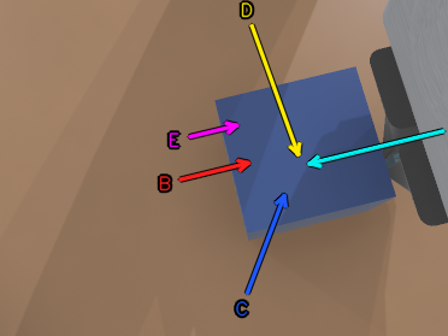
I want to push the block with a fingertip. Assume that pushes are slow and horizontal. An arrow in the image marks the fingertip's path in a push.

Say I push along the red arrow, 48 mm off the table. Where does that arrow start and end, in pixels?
From (180, 179) to (248, 163)

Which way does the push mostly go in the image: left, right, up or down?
right

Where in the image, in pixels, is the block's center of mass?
(297, 160)

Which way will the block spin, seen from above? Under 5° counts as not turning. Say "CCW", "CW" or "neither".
neither
